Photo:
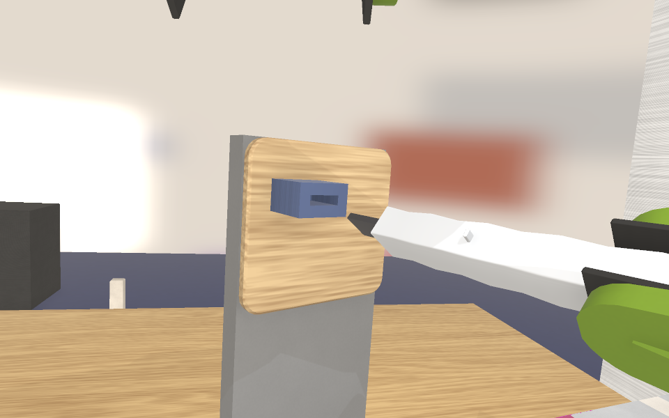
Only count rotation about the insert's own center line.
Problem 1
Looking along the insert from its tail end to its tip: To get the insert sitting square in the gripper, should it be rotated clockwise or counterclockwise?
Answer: Clockwise
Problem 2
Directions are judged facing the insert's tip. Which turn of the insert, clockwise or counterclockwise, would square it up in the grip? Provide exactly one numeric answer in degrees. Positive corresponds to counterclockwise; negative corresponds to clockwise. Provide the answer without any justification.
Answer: +13
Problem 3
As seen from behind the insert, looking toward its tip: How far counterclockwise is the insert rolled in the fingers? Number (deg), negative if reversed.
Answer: +13
